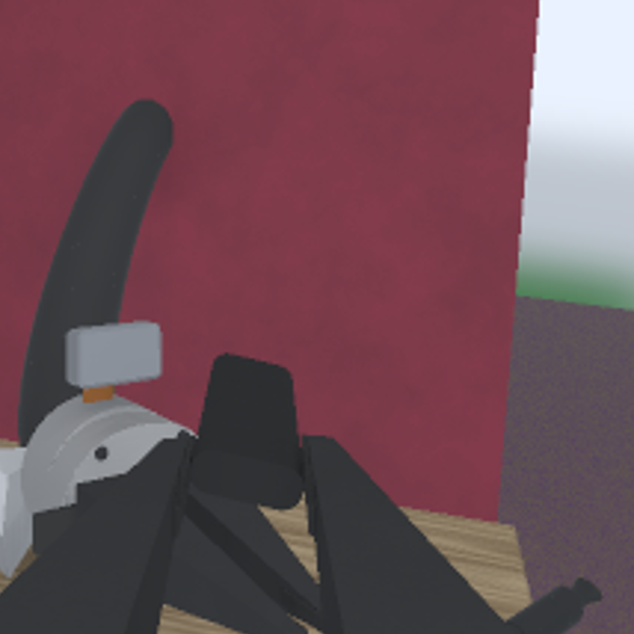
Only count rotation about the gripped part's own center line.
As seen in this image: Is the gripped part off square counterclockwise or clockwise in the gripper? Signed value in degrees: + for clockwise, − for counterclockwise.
14
